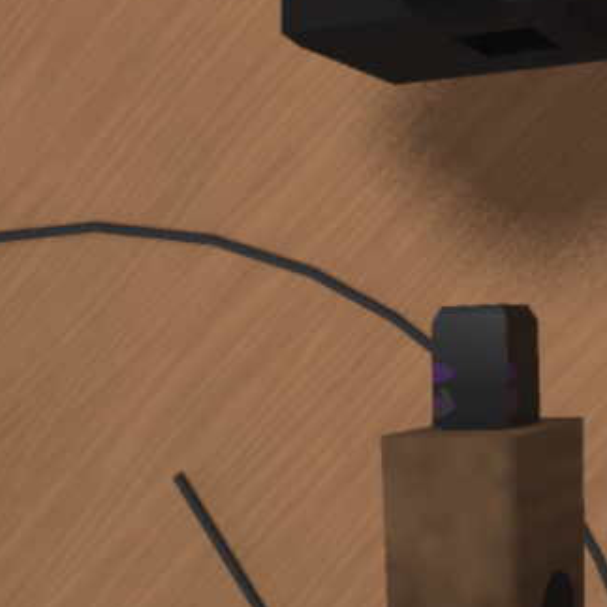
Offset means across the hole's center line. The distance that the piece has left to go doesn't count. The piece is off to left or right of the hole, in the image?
Left
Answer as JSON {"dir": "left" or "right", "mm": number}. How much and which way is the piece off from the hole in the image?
{"dir": "left", "mm": 2.7}
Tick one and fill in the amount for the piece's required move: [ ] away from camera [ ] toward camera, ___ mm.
Toward camera, 5.5 mm
